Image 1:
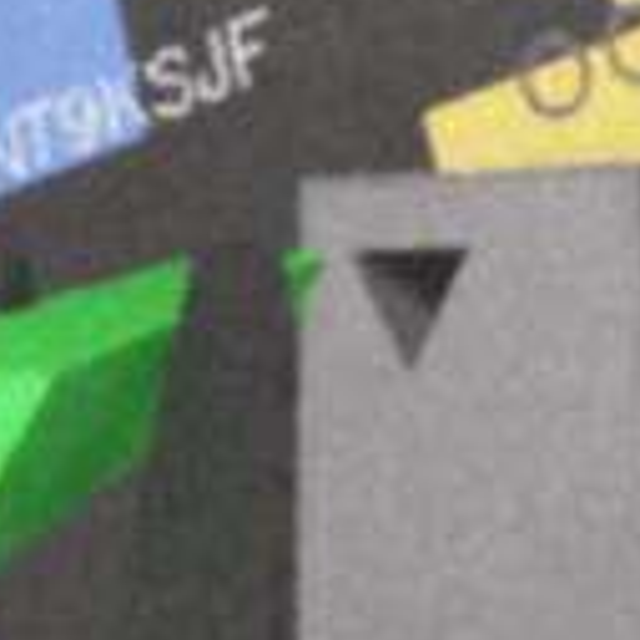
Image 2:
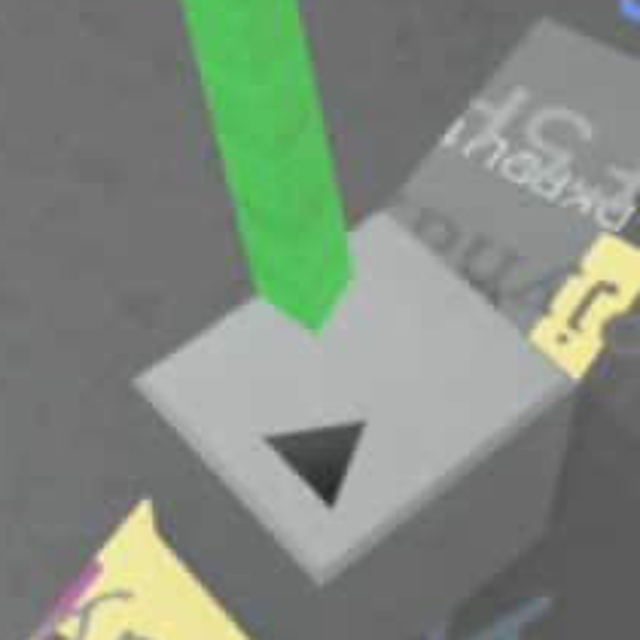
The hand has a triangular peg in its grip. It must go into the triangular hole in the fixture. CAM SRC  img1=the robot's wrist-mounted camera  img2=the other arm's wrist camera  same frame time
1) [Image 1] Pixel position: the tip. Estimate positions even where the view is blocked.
(264, 294)
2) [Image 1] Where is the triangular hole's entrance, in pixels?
(409, 290)
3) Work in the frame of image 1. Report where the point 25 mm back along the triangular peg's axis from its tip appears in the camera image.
(209, 320)
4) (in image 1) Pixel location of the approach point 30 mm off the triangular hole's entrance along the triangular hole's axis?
(250, 300)
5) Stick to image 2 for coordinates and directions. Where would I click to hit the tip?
(309, 301)
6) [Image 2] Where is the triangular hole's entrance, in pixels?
(320, 455)
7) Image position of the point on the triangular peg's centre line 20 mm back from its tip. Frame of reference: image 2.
(272, 144)
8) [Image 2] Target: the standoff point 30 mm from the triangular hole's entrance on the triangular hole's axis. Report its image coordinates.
(322, 312)
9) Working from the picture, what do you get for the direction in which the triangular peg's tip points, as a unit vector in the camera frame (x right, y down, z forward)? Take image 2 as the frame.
[0.20, 0.82, 0.53]
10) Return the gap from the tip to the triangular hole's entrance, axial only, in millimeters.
30.6
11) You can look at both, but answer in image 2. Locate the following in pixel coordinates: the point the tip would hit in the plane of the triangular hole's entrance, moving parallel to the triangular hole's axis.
(308, 447)
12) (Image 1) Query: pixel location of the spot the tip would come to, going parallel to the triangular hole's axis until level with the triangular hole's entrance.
(425, 285)
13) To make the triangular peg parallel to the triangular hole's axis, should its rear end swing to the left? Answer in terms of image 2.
No
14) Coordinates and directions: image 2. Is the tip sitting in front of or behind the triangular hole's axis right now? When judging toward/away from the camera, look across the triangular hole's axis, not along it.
Behind
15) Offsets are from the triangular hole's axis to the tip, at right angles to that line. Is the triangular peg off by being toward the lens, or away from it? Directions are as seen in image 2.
Away from the lens, 1.0 mm.
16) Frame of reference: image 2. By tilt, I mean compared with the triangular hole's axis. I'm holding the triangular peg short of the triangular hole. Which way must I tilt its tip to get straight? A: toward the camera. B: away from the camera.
B
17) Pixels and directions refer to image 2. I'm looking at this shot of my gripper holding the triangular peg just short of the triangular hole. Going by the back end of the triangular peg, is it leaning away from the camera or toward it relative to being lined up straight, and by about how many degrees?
Away from the camera, 18°
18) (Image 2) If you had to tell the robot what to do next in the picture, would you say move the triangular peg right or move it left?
I'd say move it right.
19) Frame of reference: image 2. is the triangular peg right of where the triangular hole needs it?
no
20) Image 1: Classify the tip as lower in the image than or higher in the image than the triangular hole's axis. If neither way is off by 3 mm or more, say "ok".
ok
